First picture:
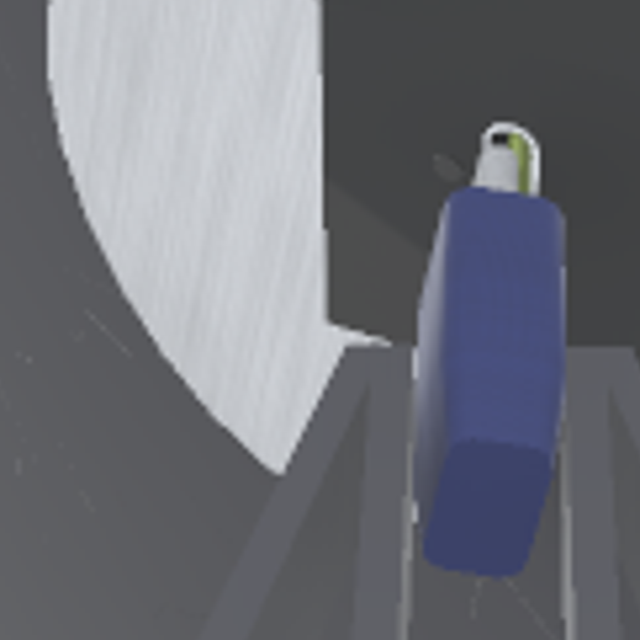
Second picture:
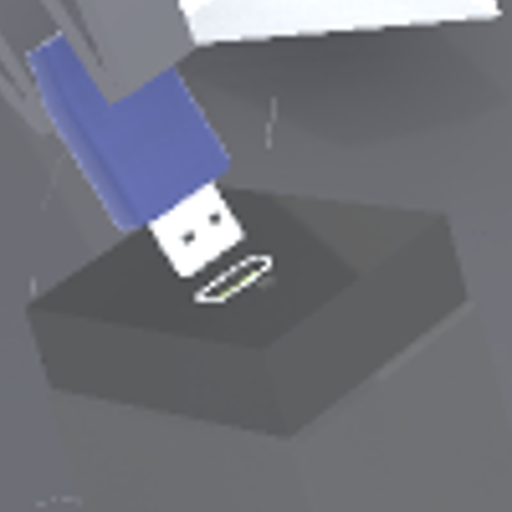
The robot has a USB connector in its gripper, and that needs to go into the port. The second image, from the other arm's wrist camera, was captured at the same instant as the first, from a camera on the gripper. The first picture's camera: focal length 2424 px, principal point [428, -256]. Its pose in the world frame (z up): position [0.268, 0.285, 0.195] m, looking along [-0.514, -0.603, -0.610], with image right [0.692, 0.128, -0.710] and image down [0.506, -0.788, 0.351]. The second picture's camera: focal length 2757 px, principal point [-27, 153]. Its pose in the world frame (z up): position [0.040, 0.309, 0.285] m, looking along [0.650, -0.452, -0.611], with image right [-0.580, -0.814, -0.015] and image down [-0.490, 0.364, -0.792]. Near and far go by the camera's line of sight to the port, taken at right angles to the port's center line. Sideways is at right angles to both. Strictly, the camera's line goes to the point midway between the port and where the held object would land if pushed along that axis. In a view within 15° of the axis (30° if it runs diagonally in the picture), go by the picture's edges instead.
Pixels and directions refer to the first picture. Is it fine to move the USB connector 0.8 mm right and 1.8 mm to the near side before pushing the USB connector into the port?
No. That move goes the wrong way. Tilt the USB connector's tail end 18.3 degrees left and 9.7 degrees to the far side, pivoting on its tip. Twist it 9.8 degrees counterclockwise, as seen from its tail end. Shift the USB connector 0.8 mm right and 1.8 mm to the far side. Then push it straight in.

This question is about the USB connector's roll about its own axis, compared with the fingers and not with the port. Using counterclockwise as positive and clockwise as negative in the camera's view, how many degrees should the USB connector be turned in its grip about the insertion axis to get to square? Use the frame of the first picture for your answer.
+11.0°

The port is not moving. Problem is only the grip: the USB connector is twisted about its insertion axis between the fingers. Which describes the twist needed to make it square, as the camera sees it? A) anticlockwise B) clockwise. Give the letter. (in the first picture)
A

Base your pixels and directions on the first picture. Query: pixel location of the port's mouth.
[510, 182]

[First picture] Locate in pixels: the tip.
[490, 193]

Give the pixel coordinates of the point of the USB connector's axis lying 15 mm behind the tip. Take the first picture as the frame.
[488, 351]

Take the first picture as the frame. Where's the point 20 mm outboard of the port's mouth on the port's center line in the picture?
[395, 383]

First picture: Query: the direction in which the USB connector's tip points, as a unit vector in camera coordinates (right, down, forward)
[0.03, -0.48, 0.88]

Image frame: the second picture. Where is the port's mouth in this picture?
[234, 280]

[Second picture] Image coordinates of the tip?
[213, 257]

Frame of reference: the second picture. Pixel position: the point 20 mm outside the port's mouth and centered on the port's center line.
[182, 104]

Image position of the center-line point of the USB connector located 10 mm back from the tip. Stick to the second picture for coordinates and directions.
[162, 174]

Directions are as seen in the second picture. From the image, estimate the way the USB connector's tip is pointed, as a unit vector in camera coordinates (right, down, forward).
[0.53, 0.85, 0.07]

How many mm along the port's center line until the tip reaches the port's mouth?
3.7 mm

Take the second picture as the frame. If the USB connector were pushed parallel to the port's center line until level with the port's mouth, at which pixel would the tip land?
[222, 289]

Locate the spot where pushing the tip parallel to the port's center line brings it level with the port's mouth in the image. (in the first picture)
[509, 159]
